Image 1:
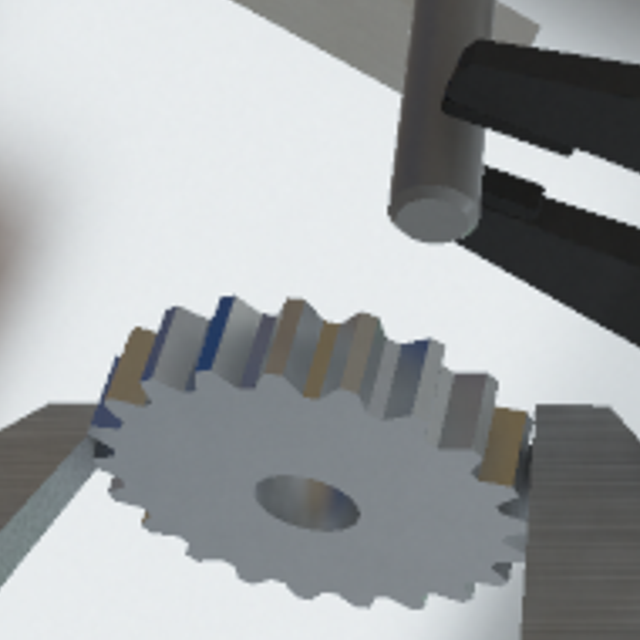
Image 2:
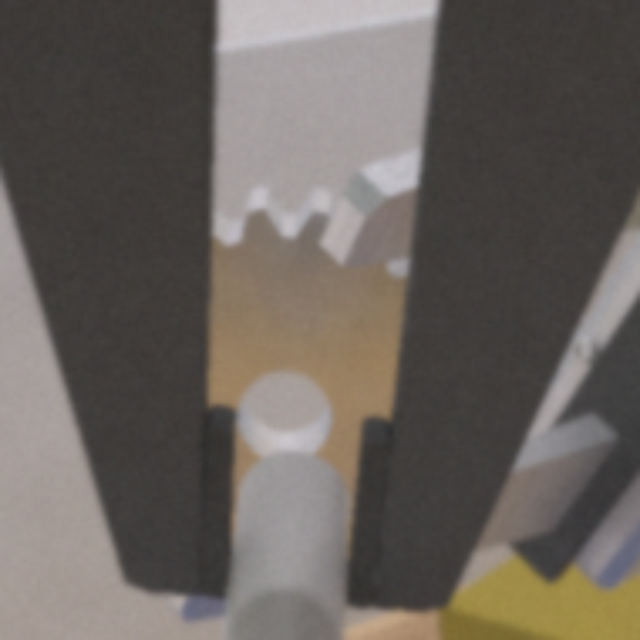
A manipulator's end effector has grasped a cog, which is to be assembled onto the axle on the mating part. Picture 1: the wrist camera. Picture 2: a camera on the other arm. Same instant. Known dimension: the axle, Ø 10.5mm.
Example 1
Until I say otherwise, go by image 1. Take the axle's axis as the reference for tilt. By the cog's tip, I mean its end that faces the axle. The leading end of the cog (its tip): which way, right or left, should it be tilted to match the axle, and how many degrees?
Left, 7°

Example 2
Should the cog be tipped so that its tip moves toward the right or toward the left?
Its tip should move toward the left.

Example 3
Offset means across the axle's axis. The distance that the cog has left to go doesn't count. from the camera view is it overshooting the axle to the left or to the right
to the left

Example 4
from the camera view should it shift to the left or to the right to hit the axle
to the right

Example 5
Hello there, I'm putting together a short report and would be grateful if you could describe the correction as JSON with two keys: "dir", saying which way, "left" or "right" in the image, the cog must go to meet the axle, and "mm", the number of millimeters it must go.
{"dir": "right", "mm": 8.9}
